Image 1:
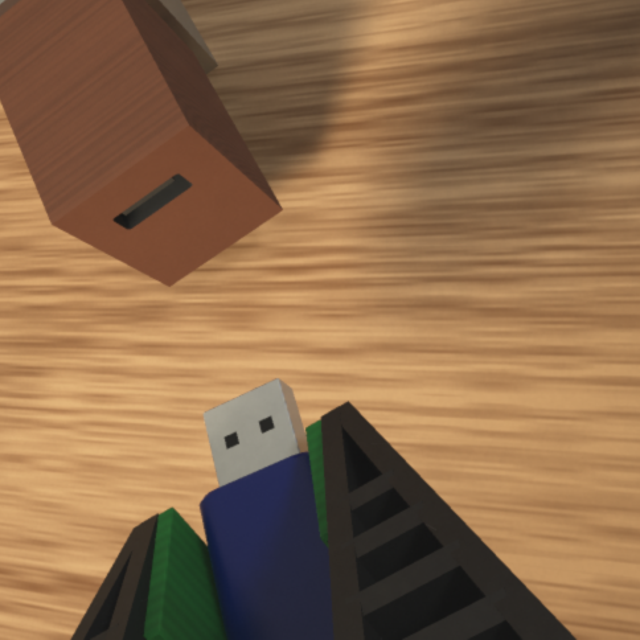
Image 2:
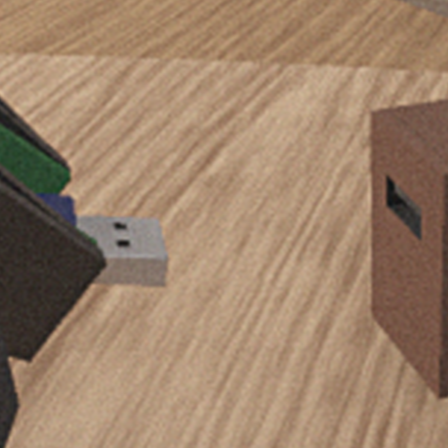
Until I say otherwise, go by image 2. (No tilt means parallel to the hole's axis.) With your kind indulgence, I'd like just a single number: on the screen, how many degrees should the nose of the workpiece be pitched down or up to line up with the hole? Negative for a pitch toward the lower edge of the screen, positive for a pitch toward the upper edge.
+14°
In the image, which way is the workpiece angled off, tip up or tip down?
Tip down
